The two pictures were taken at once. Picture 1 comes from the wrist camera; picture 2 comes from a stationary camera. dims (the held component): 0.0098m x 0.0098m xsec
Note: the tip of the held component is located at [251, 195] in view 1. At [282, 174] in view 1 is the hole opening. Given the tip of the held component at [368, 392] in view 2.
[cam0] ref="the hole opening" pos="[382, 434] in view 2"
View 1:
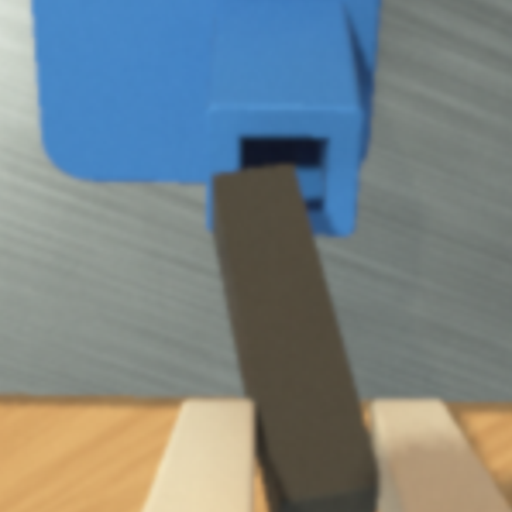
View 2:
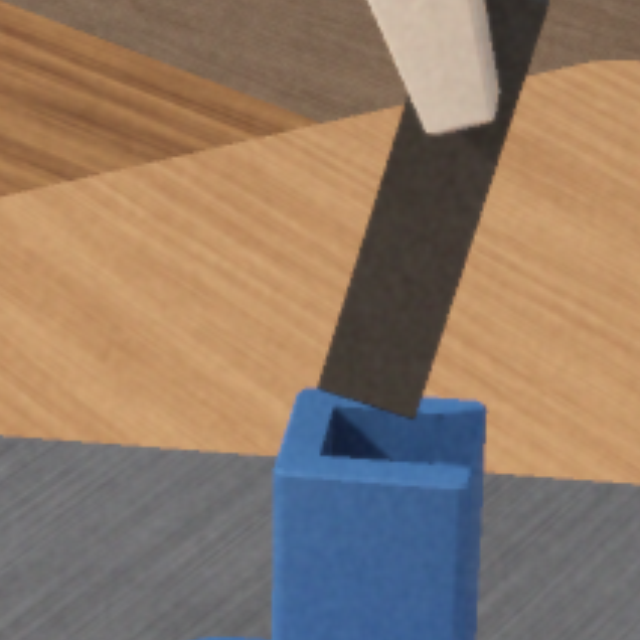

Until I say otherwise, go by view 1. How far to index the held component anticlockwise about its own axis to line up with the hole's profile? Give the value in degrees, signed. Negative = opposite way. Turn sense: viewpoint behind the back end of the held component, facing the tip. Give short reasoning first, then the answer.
Across its tip, its midline runs from [211, 200] to [291, 190]
Matched to the hole, that would run from [211, 199] to [291, 190]
So it's rolled about 1° anticlockwise
Answer: -1

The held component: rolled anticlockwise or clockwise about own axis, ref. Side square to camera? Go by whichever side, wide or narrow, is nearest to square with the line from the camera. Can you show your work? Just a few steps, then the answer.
Across its tip, its midline runs from [211, 200] to [291, 190]
Square to the camera, that would run from [211, 204] to [291, 185]
So it's rolled about 10° clockwise
Answer: Clockwise

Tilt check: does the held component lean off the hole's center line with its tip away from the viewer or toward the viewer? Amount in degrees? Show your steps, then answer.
If it were straight, the held component would be seen about 34° from end-on
It's seen about 49° from end-on
Its back end leans 49 - 34 = 15° away from the viewer, so its tip points toward the viewer
Answer: 15° toward

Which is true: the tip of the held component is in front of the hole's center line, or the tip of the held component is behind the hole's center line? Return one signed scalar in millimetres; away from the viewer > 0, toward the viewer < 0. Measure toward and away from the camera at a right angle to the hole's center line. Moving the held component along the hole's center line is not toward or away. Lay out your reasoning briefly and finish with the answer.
View 1: tip at [251, 195], hole at [282, 174]
View 2: tip at [368, 392], hole at [382, 434]
Let g be the gap along the axis, d the offset away from view 1's camera, and s the offset to the right in view 1
s ≈ -3.9 mm
In view 1 it looks 2.4 mm out along the axis: 0.54 g + 0.84 d + 0.02 s = 2.4
In view 2 it looks 4.1 mm out along the axis: 0.9 g - 0.03 d + 0.44 s = 4.1
Solving: g = 6.4 mm, d = -1.2 mm
Answer: -1.2
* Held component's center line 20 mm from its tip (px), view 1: [284, 333]
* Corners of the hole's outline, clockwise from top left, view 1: [239, 135], [329, 136], [324, 211], [238, 210]
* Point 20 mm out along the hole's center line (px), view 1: [286, 272]
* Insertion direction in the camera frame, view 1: [0.00, -0.46, 0.89]
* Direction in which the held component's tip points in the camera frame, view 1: [-0.18, -0.67, 0.72]
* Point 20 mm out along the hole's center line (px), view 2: [388, 245]
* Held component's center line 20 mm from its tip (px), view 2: [430, 195]
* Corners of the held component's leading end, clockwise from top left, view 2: [324, 363], [419, 393], [414, 421], [316, 390]
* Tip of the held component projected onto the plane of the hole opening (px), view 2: [367, 451]
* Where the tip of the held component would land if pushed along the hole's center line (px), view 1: [251, 166]

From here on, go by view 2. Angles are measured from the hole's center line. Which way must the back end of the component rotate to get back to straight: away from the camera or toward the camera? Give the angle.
Toward the camera, 9°
